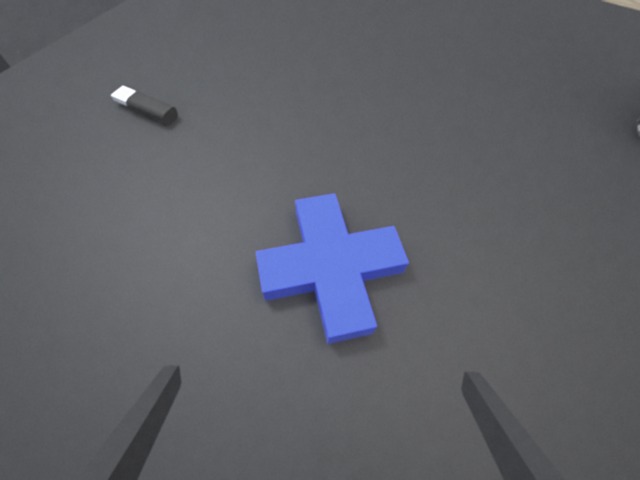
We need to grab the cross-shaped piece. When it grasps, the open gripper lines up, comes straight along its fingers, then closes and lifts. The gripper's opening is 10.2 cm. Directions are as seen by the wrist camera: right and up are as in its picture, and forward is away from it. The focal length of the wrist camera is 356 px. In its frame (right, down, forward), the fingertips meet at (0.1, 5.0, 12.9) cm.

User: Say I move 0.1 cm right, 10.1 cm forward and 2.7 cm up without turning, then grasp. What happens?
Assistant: It's held firmly, and lifts cleanly.
